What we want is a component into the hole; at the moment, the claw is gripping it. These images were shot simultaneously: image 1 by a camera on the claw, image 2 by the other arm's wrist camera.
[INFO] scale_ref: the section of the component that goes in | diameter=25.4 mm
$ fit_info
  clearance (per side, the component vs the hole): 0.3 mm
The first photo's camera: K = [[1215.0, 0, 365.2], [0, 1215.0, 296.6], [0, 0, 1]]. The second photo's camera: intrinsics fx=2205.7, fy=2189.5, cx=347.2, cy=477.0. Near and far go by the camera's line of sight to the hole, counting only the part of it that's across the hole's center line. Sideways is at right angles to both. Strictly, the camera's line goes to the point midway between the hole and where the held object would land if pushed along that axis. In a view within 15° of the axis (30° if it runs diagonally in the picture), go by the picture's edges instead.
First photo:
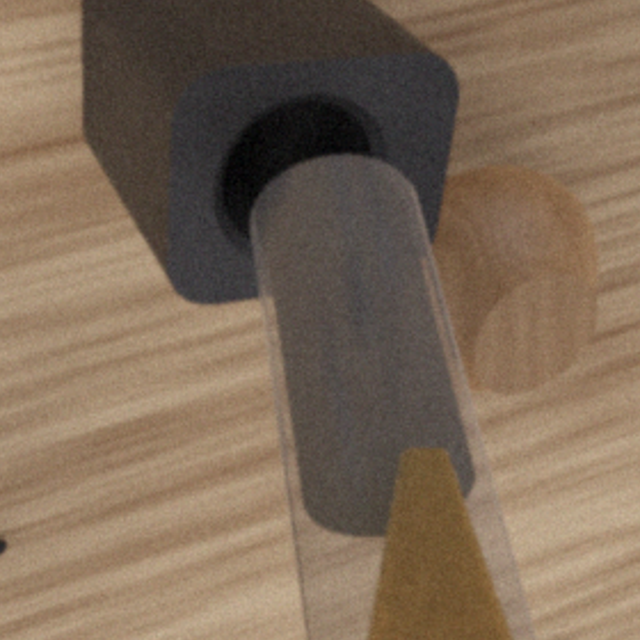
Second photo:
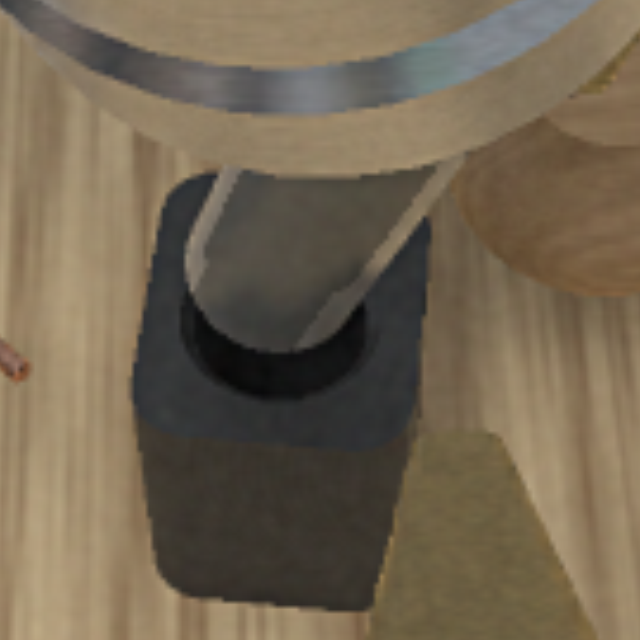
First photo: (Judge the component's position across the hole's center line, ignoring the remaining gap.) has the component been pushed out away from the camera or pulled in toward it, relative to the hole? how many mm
pulled in toward the camera, 1.0 mm
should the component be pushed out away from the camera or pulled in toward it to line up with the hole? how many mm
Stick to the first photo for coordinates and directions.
pushed out away from the camera, 1.0 mm
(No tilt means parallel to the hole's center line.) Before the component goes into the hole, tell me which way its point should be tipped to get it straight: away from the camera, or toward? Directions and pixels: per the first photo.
Away
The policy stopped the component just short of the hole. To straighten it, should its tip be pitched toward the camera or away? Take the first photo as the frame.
Its tip should be pitched away from the camera.
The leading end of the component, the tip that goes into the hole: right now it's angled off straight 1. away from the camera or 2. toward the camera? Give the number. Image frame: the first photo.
2
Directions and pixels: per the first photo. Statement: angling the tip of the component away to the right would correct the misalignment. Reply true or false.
false
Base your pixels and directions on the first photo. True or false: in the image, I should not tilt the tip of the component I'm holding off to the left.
False
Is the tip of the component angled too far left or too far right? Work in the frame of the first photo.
Too far right
